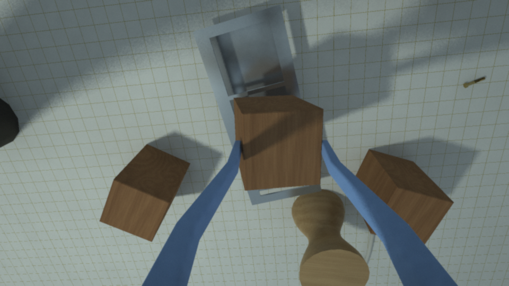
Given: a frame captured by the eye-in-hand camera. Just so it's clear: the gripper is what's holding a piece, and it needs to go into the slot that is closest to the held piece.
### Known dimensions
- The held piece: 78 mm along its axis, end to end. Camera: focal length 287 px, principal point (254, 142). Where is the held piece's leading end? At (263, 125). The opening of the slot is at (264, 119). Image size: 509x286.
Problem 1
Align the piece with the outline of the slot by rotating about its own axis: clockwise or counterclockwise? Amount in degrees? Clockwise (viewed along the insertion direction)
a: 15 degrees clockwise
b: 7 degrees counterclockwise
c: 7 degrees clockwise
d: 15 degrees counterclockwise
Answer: d
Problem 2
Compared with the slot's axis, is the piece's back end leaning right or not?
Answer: yes
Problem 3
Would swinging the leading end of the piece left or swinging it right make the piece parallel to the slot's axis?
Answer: right
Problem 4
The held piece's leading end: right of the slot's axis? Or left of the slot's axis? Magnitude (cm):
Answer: 0.0 cm
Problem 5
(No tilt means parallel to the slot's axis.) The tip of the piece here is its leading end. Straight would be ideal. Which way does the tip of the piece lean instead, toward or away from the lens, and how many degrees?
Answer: Away from the lens, 8°
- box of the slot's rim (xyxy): [229, 85, 297, 150]
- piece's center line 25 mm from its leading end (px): (268, 131)
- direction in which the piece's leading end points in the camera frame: [-0.14, -0.28, 0.95]
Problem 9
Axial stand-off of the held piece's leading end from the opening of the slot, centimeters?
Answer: Can't tell exactly from this far: roughly 0 to 2.9 cm. A closer look would help.
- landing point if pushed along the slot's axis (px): (264, 119)
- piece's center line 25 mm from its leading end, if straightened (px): (263, 135)
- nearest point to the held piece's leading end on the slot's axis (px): (264, 125)
